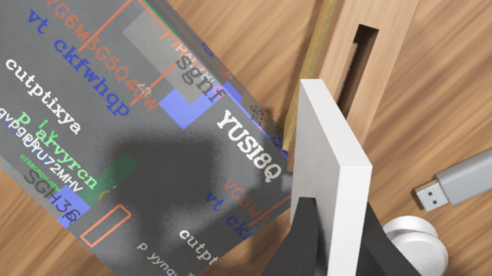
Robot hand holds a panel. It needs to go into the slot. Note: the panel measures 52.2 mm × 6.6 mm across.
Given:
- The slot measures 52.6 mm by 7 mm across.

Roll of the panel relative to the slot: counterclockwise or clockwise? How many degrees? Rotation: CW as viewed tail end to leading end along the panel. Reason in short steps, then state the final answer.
Across its leading end, its midline runs from [294, 154] to [314, 153]
Matched to the slot, that would run from [295, 152] to [313, 155]
So it's rolled about 14° counterclockwise
Final answer: Counterclockwise, 14 degrees
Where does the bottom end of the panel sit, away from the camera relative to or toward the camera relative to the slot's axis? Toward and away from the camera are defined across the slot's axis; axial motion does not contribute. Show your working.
Leading end at [304, 154], slot at [342, 99]
Gap along the axis ≈ 15.3 mm
Pushed straight in, it lands at [304, 136]
Its miss has a component of 31.0 px away from the camera
Scale that way ≈ 2.68 px/mm
Offset = 31.0 / 2.68 = 11.6 mm
Final answer: Away
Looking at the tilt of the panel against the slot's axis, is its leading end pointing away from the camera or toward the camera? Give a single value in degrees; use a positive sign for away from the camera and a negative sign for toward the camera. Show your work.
If it were straight, the panel would be seen about 24° from end-on
It's seen about 31° from end-on
Its tail end leans 31 - 24 = 7° away from the camera, so its leading end points toward the camera
Final answer: -7
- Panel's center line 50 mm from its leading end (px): [341, 263]
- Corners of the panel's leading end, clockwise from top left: [300, 78], [321, 78], [308, 218], [289, 219]
